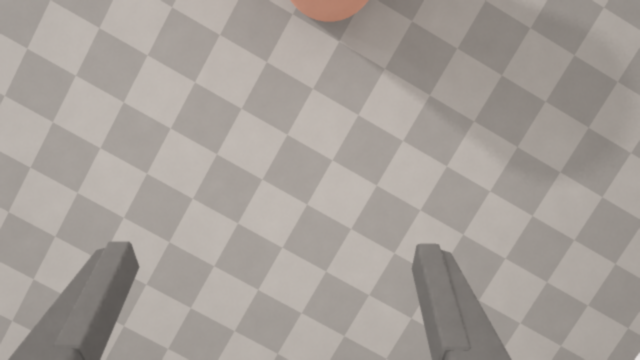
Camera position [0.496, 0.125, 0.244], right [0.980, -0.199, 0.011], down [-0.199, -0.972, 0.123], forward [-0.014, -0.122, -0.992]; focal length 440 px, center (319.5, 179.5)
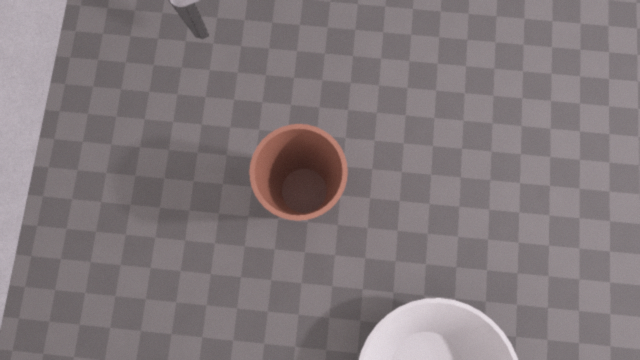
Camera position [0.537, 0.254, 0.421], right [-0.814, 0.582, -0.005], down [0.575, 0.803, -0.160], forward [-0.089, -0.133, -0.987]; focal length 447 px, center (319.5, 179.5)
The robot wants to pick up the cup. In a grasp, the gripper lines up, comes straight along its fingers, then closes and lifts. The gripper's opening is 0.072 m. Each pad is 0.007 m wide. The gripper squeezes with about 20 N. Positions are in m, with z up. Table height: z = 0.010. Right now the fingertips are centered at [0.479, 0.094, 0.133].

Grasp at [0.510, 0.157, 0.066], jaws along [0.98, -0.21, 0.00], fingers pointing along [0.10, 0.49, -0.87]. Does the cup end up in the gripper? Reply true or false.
false
